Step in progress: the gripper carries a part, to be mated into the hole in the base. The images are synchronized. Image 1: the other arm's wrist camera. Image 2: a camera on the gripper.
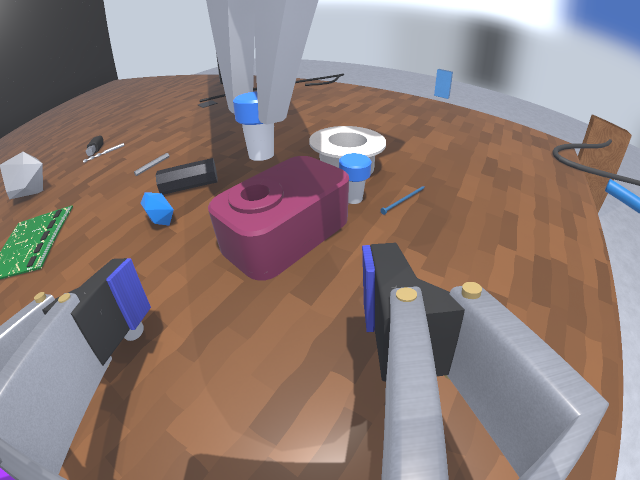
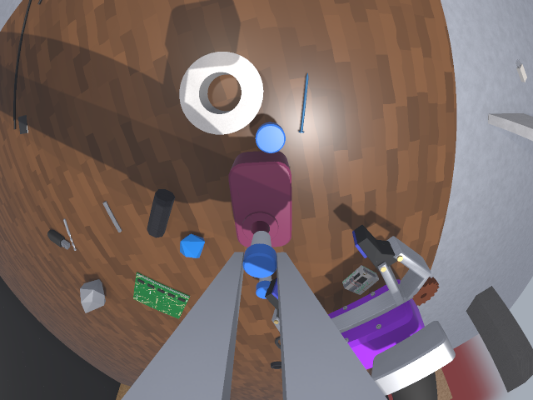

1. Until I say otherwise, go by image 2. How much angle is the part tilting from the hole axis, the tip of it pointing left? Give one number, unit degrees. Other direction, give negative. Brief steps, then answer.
Tip at (261, 237)
20 mm back along its center line: (260, 258)
If it were straight, that would be at (261, 259)
The difference has a component of 0.8 px left
At about 1.78 px/mm, that's 0.8 / 1.78 = 0.4 mm
Its rear end leans asin(0.4 / 20) = 1° that way, so its tip points right
So: -1
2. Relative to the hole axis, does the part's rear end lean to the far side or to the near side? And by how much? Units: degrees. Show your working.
If it were straight, the part would be seen about 38° from end-on
It's seen about 36° from end-on
Its rear end leans 38 - 36 = 2° to the near side, so its tip points to the far side
So: near side, 2°
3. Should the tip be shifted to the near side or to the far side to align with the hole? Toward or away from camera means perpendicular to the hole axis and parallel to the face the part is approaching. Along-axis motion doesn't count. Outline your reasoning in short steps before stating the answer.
Image 2: tip at (261, 237), hole at (260, 228)
Image 1: tip at (261, 155), hole at (255, 192)
Let g be the gap along the axis, d the offset away from image 2's camera, and s the offset to the right in image 2
s ≈ 1.2 mm
In image 2 it looks 5.7 mm out along the axis: 0.58 g + 0.82 d - 0.01 s = 5.7
In image 1 it looks 15.7 mm out along the axis: 0.85 g - 0.24 d - 0.47 s = 15.7
Solving: g = 17.6 mm, d = -5.5 mm
So: far side
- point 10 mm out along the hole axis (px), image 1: (252, 173)
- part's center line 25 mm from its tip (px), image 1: (255, 100)
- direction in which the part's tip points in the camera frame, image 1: [0.01, 0.77, 0.63]
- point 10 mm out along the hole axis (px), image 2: (259, 237)
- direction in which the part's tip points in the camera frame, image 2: [0.02, -0.44, 0.90]
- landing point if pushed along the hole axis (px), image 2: (262, 222)
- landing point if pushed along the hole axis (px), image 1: (266, 188)
